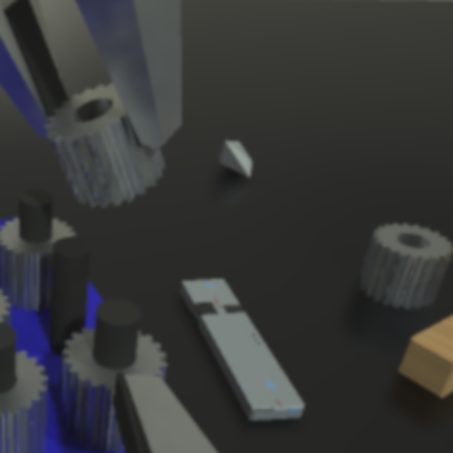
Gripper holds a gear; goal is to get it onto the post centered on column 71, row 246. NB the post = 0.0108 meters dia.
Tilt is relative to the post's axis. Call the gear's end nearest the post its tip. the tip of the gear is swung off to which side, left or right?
right

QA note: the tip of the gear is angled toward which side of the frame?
Right

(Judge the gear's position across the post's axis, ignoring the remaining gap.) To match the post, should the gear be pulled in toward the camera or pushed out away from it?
Pulled in

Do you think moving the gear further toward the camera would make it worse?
No

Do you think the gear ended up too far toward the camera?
No

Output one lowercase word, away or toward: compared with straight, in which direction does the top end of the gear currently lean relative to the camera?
toward

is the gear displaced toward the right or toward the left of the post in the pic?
toward the right

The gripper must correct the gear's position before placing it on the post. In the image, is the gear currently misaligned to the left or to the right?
To the right

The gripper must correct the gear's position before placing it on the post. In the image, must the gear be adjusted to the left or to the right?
To the left
